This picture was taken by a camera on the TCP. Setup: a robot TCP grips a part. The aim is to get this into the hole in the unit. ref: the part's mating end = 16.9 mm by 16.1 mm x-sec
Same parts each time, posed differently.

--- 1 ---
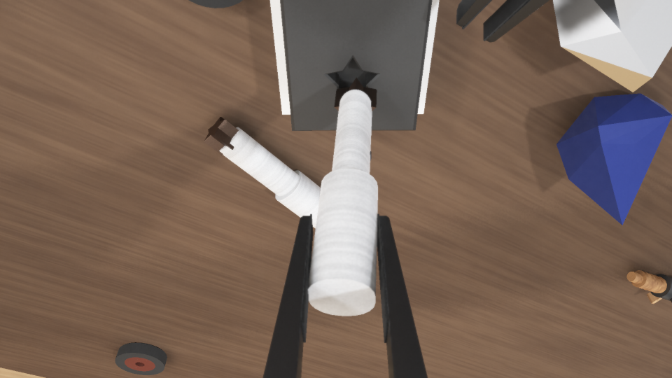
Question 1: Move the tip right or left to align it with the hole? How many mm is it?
Left, 1.6 mm

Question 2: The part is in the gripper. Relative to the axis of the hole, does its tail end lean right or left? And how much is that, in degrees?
Left, 4°

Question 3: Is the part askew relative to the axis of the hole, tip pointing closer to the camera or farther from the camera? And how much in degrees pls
Closer, 4°

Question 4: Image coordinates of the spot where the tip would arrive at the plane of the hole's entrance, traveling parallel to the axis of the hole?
(356, 88)

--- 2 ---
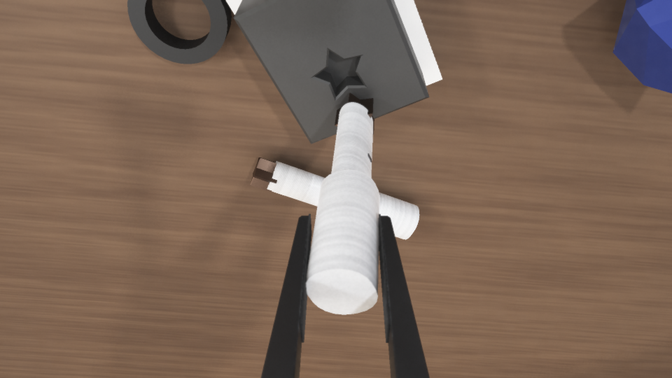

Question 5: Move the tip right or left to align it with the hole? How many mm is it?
Left, 6.7 mm

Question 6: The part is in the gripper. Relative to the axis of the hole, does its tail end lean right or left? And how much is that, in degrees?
Left, 4°

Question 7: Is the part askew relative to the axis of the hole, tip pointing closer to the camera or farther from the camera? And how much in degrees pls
Closer, 2°

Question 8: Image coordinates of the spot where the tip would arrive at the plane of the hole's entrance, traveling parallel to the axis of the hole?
(357, 107)

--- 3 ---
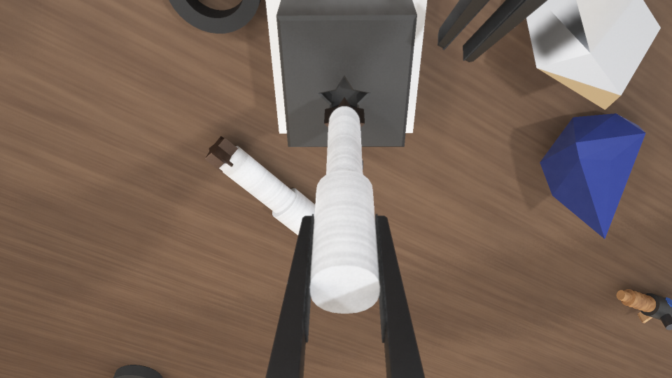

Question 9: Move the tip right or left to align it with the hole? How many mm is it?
0.0 mm

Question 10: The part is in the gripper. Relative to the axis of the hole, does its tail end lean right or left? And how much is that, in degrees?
0°

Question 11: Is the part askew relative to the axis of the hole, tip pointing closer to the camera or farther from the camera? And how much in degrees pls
0°

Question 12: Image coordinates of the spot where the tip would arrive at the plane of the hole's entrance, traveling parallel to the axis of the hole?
(344, 100)

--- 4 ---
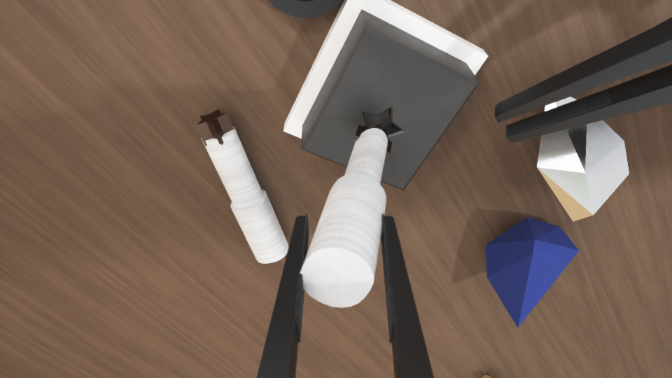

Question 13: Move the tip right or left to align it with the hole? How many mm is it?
Right, 3.5 mm

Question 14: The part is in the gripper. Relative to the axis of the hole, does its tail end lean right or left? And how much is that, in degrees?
Left, 10°

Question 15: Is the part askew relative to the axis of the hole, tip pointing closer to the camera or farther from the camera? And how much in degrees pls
Farther, 8°

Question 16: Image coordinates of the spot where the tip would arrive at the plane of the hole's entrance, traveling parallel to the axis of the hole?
(371, 129)

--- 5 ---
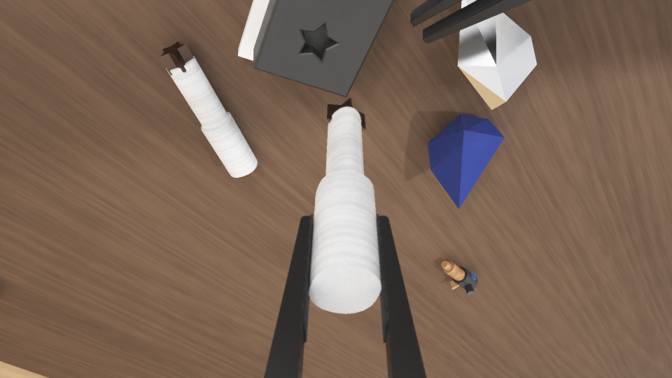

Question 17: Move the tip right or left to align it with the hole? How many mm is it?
Left, 5.7 mm

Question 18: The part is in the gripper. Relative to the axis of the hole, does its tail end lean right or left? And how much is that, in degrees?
Left, 7°

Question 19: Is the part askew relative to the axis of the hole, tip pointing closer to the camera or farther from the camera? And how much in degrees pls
Farther, 4°

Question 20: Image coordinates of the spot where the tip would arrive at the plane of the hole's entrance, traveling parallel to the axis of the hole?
(328, 43)

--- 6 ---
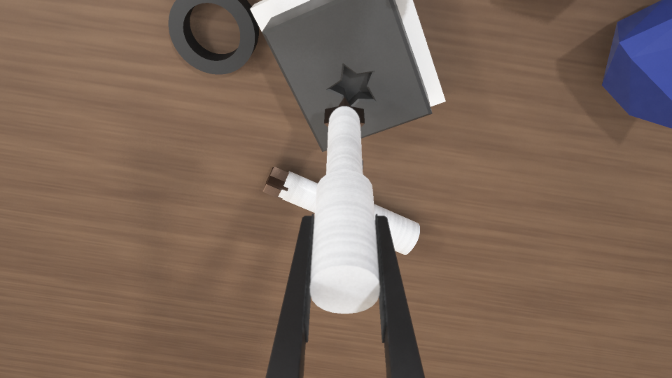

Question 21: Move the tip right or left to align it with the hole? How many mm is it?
Right, 2.9 mm

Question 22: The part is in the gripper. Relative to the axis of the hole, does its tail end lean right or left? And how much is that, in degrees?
Right, 3°

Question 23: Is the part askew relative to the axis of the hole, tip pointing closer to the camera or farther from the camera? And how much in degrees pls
Closer, 5°

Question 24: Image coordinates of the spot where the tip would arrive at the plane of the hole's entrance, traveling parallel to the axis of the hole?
(346, 98)

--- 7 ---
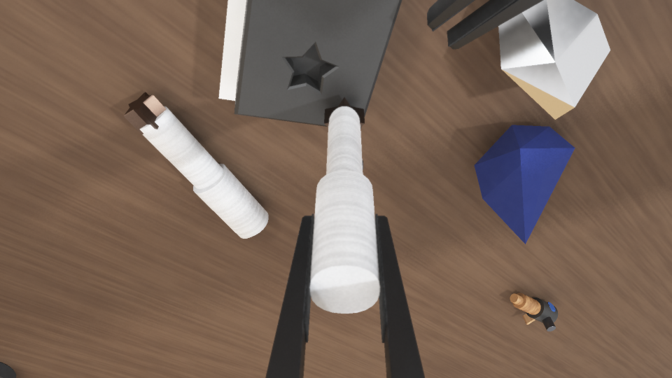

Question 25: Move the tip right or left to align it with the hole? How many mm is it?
Left, 10.8 mm

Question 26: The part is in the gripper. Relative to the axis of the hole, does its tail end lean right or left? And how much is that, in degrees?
Left, 7°

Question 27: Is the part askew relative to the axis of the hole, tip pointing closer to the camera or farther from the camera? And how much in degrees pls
Farther, 3°

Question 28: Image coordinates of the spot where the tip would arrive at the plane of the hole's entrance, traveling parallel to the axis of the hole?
(343, 110)

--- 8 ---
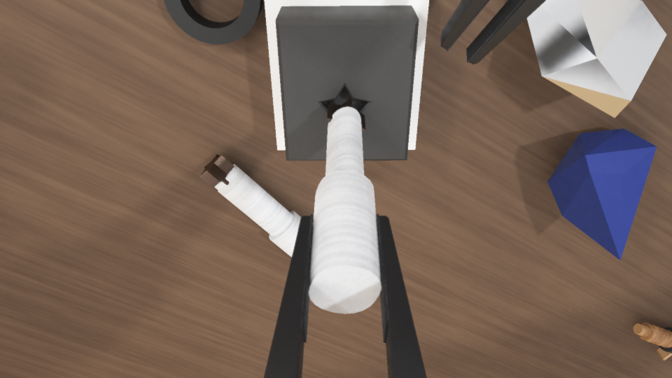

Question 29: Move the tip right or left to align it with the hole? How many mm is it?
Right, 0.2 mm

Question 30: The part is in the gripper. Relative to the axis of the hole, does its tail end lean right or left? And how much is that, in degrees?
0°

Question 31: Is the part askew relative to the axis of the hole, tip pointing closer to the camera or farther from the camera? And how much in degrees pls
Closer, 6°

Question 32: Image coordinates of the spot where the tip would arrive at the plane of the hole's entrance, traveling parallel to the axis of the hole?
(344, 111)
